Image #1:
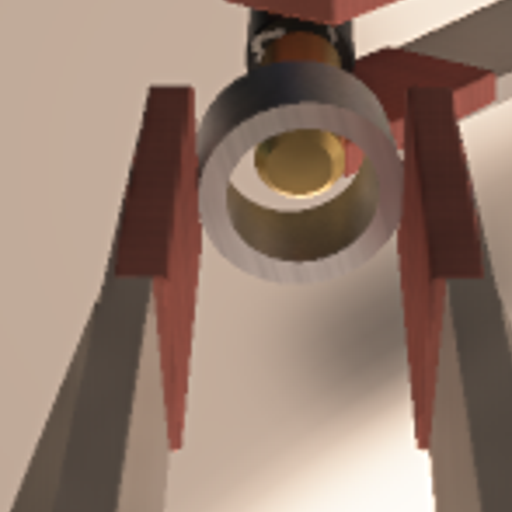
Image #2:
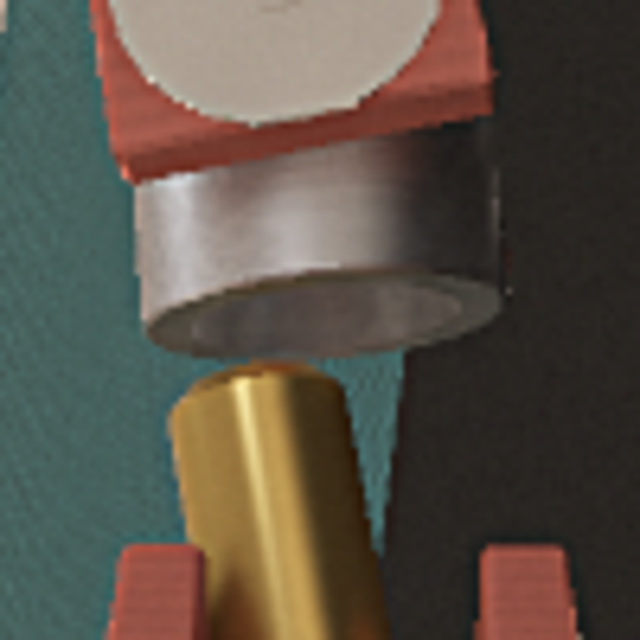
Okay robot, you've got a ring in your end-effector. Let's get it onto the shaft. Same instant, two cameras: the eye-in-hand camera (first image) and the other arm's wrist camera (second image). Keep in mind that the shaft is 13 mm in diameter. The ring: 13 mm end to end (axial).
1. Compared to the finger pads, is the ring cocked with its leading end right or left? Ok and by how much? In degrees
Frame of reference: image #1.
left, 6°
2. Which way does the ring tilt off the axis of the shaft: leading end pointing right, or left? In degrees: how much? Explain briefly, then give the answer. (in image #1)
Leading end at (293, 148)
10 mm back along its center line: (300, 185)
If it were straight, that would be at (292, 191)
The difference has a component of 7.9 px right
At about 7.71 px/mm, that's 7.9 / 7.71 = 1.0 mm
Its tail end leans asin(1.0 / 10) = 6° that way, so its leading end points left
Answer: left, 6°
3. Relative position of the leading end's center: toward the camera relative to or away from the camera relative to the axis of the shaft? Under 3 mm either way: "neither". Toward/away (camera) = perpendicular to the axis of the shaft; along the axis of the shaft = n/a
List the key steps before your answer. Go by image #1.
Image #1: leading end at (293, 148), shaft at (299, 167)
Image #2: leading end at (326, 319), shaft at (253, 384)
Let g be the gap along the axis, d the offset away from image #1's camera, and s the offset to the right in image #1
s ≈ -0.9 mm
In image #1 it looks -2.6 mm out along the axis: 0.57 g + 0.82 d = -2.6
In image #2 it looks 3.8 mm out along the axis: 0.95 g - 0.03 d + 0.32 s = 3.8
Solving: g = 4.1 mm, d = -6.0 mm
Answer: toward
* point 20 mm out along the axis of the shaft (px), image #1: (299, 255)
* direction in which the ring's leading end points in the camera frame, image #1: [-0.13, -0.48, 0.87]
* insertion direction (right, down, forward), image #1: [-0.03, -0.57, 0.82]
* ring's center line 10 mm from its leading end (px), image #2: (314, 190)
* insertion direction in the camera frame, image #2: [0.18, 0.97, -0.18]
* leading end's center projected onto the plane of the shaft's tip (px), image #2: (335, 372)
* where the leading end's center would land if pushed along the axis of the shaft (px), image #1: (293, 132)
